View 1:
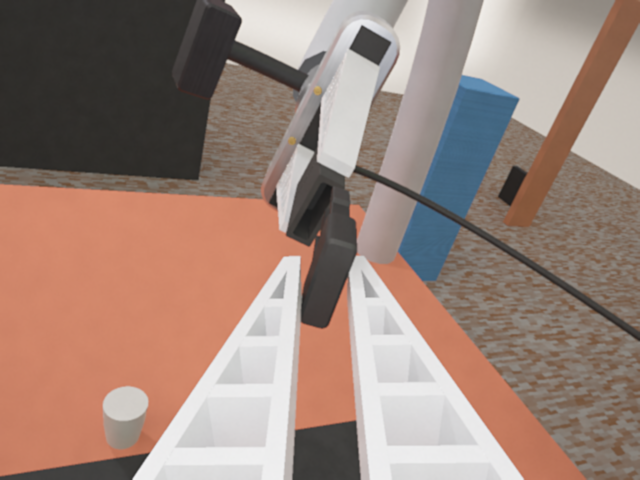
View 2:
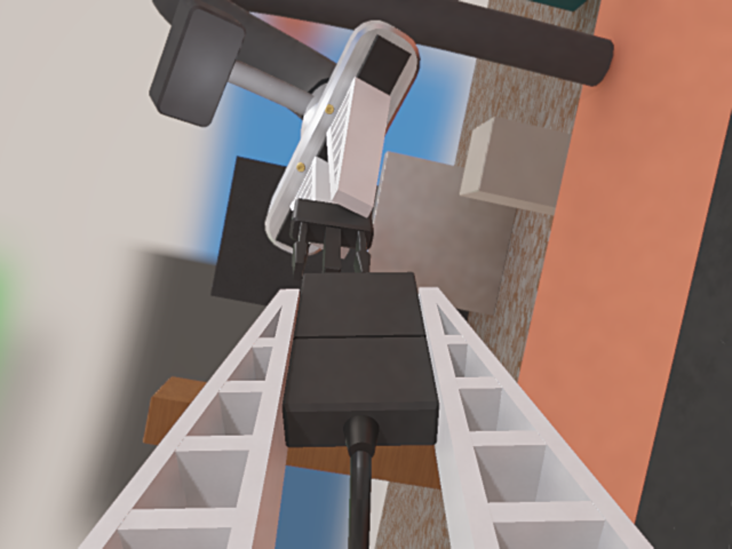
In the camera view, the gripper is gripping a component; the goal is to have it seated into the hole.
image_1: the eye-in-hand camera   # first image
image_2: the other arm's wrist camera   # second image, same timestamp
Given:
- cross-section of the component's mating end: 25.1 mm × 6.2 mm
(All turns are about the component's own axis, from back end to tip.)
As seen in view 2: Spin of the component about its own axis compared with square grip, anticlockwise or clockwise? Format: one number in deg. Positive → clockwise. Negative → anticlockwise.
-18
